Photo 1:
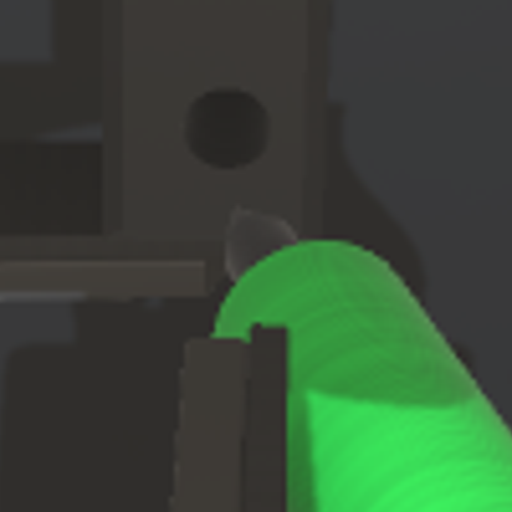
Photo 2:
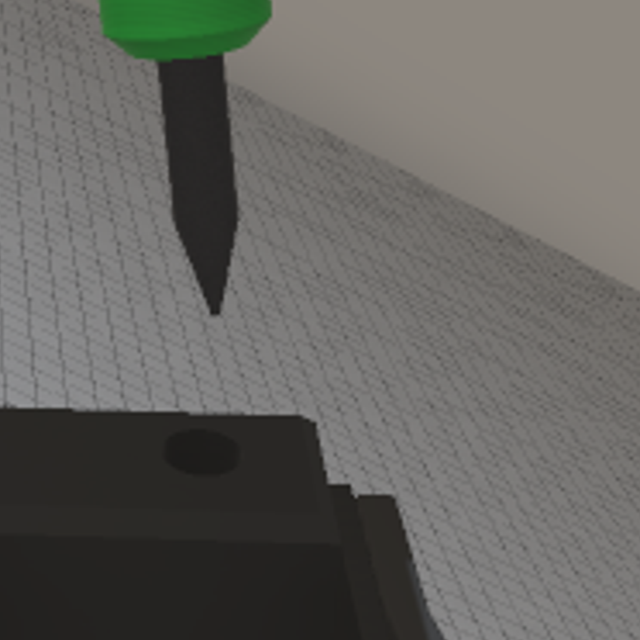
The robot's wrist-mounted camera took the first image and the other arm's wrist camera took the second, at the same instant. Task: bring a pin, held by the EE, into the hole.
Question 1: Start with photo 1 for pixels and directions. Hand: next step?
Swing the pin's tail end 13.0° to the left and 9.0° away from the viewer, pivoting on its tip. Move the pin 1 mm to the left. Then slide it straight in.
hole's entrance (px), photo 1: [227, 128]
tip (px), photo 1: [237, 213]
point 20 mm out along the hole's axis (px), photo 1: [218, 255]
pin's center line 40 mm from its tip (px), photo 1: [374, 439]
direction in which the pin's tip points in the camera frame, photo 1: [-0.24, -0.19, 0.95]
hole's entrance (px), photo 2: [201, 452]
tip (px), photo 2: [215, 314]
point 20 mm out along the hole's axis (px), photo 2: [216, 244]
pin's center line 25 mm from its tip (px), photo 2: [186, 16]
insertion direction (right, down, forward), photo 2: [-0.03, 0.91, 0.41]
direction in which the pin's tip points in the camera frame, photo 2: [0.11, 0.98, 0.19]
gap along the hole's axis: 13 mm
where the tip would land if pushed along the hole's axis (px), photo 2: [206, 444]
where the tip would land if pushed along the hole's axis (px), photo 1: [242, 134]
